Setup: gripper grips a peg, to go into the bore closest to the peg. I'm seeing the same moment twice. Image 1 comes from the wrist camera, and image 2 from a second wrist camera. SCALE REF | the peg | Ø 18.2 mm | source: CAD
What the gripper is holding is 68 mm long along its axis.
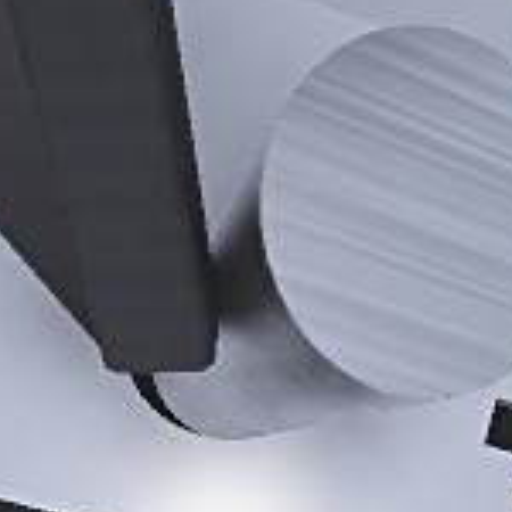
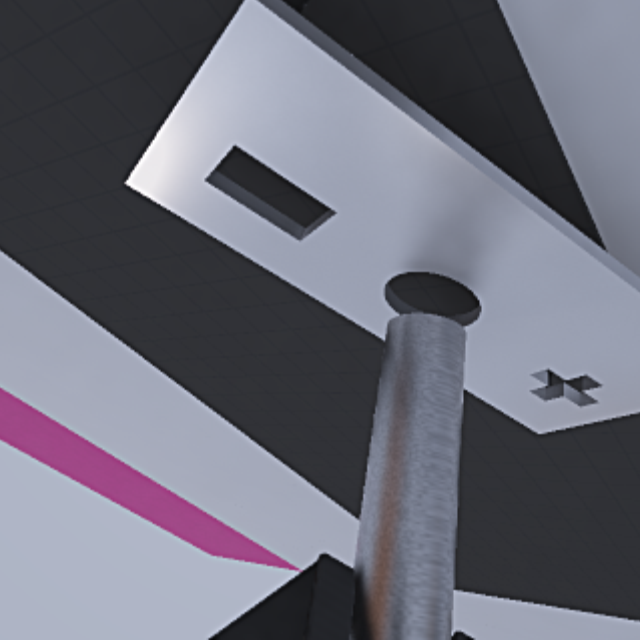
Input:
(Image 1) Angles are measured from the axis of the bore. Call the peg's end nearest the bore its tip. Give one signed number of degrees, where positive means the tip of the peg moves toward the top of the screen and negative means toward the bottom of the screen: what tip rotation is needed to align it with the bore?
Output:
-3.7

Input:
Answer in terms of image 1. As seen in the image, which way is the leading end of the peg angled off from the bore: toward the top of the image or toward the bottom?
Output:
top

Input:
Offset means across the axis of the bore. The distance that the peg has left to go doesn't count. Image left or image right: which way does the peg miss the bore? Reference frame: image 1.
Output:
Image right

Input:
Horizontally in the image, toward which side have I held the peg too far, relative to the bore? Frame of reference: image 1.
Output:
The right.

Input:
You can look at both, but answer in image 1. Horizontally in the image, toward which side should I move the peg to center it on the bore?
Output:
The left.

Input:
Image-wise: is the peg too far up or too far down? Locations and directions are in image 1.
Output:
Too far down

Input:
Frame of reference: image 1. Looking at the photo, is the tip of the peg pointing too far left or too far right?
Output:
It's pointing too far left.

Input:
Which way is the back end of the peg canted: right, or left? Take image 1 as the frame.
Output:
It's canted right.
